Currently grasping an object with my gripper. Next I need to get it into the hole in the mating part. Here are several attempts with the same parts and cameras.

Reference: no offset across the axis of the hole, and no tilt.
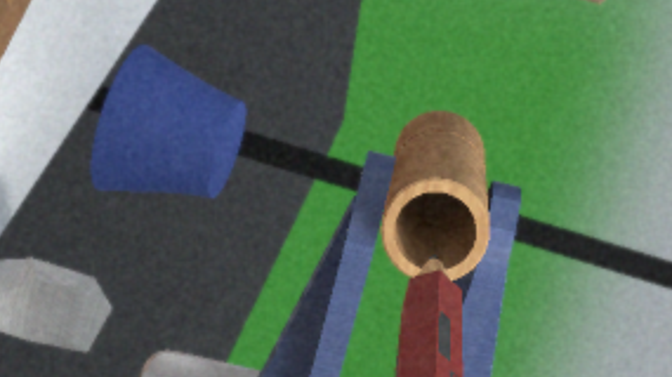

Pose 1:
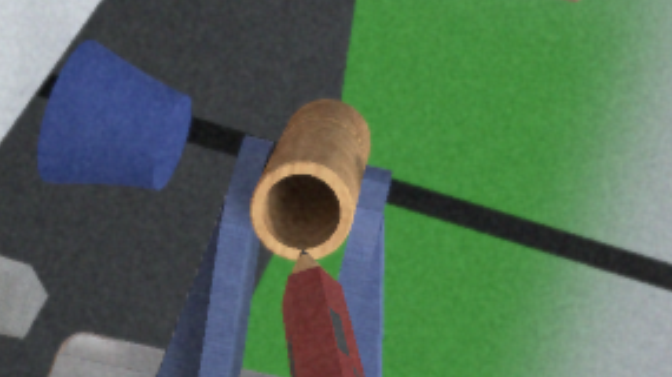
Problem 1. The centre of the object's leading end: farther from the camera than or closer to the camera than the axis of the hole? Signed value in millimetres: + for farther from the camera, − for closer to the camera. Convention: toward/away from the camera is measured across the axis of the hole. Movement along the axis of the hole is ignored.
-2.4

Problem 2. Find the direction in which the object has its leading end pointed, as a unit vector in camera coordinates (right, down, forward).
[-0.17, -0.20, 0.97]

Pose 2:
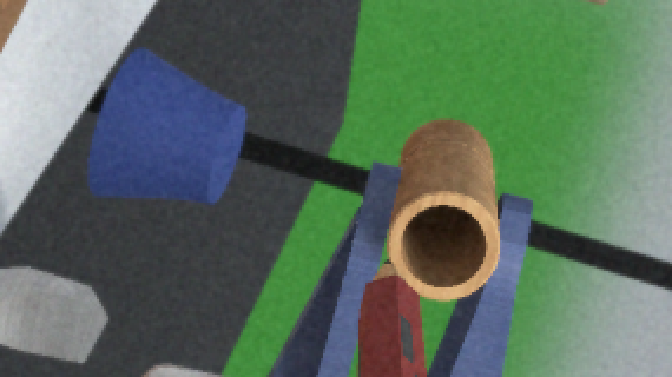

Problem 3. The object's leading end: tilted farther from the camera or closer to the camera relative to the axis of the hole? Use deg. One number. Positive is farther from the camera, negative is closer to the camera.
0.6

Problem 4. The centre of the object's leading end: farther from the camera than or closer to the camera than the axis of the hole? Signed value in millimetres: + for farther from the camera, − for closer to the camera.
2.1

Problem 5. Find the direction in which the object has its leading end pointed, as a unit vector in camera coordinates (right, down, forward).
[-0.07, -0.19, 0.98]

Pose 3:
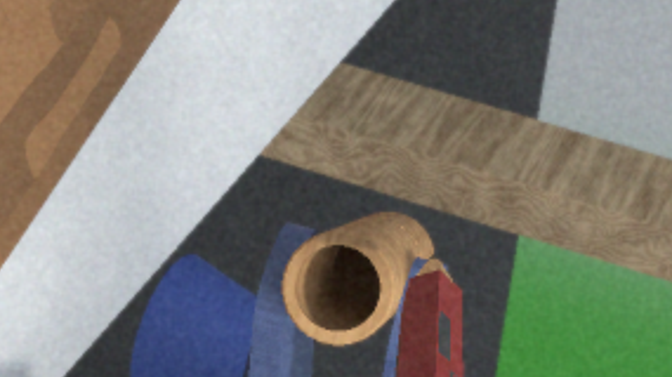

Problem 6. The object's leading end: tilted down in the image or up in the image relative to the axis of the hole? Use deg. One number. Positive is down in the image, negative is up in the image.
-11.5

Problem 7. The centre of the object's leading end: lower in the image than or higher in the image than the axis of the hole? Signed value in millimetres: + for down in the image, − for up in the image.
-4.7

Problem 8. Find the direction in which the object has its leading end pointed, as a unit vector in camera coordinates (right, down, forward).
[-0.02, -0.19, 0.98]
